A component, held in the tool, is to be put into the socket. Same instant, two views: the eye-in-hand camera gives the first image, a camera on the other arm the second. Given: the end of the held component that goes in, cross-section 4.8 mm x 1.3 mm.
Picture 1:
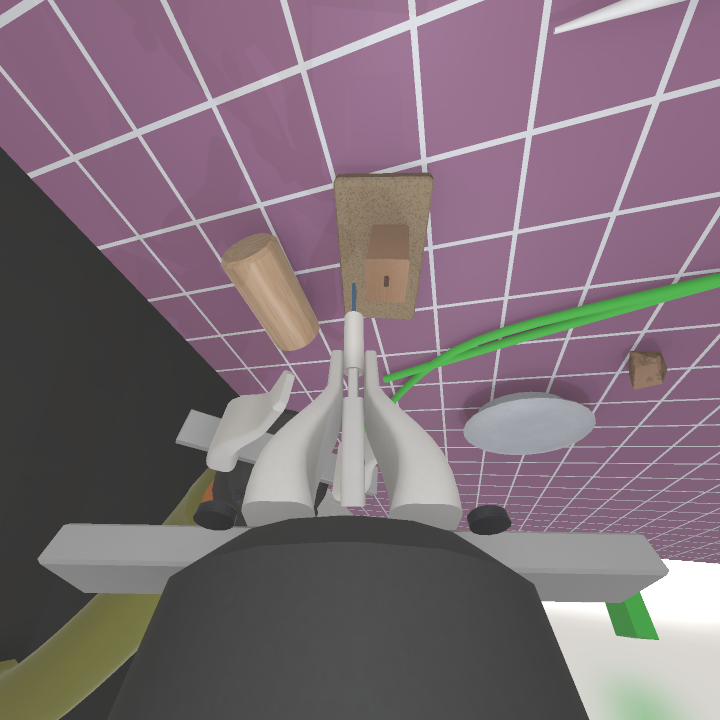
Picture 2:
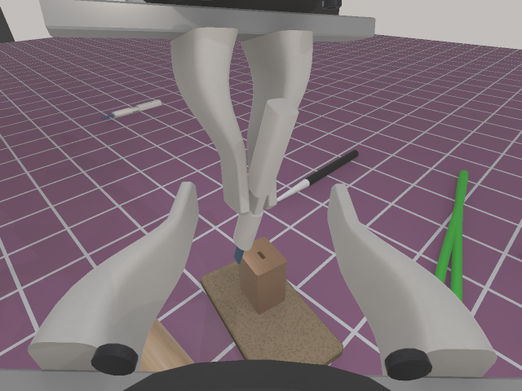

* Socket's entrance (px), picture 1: (386, 281)
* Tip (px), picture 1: (354, 286)
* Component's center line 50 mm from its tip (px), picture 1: (353, 416)
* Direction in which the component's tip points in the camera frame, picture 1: [0.01, -0.92, 0.40]
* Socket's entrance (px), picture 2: (261, 254)
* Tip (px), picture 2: (237, 259)
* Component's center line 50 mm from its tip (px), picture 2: (262, 176)
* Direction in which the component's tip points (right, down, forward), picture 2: [-0.21, 0.67, 0.71]
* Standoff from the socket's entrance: 4 mm
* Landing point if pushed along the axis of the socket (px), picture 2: (237, 265)
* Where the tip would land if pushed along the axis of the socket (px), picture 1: (355, 280)
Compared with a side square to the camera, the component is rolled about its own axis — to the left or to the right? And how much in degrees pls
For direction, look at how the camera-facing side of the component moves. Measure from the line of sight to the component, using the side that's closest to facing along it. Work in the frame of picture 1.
Left, 5 degrees
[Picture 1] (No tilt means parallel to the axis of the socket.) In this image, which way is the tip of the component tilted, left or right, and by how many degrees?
Left, 7 degrees
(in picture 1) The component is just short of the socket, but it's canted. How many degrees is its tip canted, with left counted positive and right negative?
+7°
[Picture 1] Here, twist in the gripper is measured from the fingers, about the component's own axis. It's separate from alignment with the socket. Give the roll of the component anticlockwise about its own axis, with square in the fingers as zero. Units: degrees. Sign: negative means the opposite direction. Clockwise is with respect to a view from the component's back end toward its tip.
5
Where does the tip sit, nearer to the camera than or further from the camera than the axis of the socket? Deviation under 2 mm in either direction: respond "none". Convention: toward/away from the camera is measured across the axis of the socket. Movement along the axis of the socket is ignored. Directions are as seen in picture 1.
none
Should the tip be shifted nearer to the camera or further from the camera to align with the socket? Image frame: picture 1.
Nearer
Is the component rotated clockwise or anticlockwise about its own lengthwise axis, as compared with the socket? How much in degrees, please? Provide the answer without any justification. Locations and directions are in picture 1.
Anticlockwise, 2 degrees
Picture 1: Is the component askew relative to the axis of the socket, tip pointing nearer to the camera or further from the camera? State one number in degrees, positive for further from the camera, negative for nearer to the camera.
-16
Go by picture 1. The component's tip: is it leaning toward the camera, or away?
toward
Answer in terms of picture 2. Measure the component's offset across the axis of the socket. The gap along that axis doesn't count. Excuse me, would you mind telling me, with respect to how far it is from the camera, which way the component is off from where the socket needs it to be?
Too near the camera
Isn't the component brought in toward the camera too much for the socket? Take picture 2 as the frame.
Yes
